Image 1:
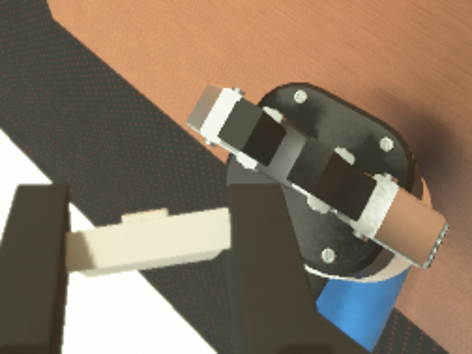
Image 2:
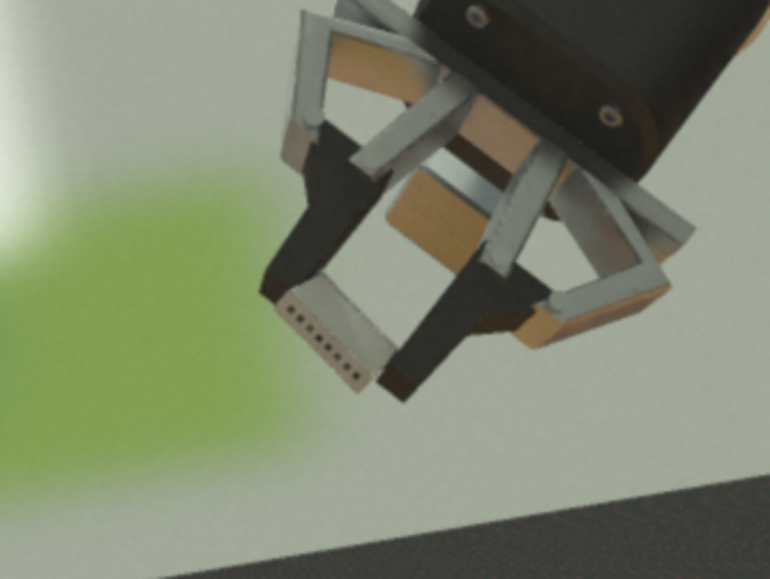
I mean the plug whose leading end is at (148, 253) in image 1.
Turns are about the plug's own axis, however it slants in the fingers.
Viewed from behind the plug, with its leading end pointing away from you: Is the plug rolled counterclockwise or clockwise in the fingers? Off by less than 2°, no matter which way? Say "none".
Counterclockwise
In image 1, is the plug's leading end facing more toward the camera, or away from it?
Away
